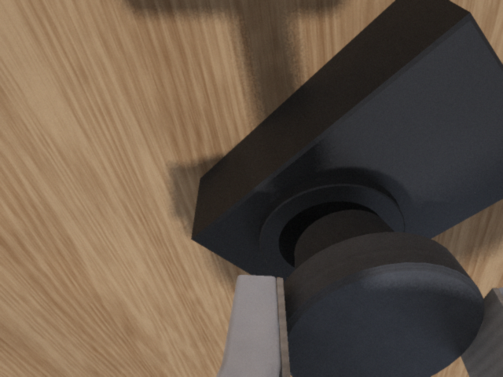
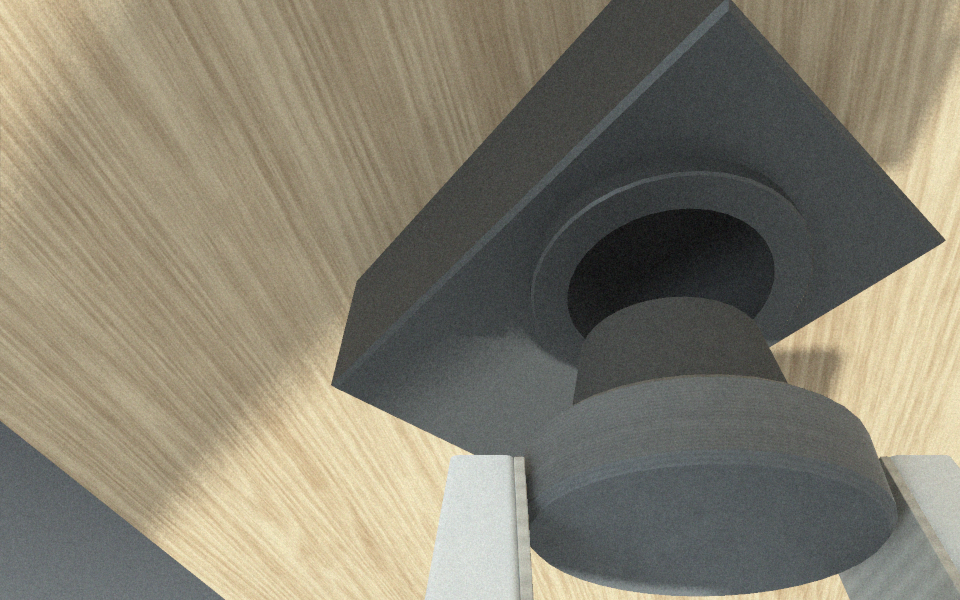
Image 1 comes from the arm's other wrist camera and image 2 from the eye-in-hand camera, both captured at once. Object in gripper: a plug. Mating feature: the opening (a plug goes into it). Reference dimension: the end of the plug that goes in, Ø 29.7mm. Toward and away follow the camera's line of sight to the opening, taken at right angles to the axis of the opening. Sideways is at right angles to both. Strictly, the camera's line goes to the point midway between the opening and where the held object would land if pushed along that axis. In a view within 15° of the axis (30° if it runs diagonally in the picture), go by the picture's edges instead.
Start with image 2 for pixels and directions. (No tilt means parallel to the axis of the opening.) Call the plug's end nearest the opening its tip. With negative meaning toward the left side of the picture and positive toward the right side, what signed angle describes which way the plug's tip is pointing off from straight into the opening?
+5.7°
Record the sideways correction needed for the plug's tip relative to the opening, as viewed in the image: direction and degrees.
Left, 5.7°
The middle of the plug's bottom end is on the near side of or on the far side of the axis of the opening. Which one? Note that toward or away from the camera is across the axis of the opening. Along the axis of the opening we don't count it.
far side
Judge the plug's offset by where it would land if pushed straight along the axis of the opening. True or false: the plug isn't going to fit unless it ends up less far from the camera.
True
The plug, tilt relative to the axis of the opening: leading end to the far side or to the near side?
near side
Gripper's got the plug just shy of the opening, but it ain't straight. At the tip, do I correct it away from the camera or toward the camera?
Away
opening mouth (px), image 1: (331, 241)
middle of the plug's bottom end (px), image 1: (343, 249)
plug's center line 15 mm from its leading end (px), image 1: (362, 294)
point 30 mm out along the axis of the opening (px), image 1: (355, 340)
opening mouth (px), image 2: (668, 293)
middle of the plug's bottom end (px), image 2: (669, 355)
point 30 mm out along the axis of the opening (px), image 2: (724, 467)
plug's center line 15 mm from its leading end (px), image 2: (683, 447)
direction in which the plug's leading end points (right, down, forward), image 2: [0.07, -0.75, 0.66]
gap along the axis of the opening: 7.8 mm
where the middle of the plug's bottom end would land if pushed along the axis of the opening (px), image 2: (658, 318)
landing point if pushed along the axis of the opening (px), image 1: (337, 228)
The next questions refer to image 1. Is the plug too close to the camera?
Yes.
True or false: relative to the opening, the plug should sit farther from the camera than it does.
True
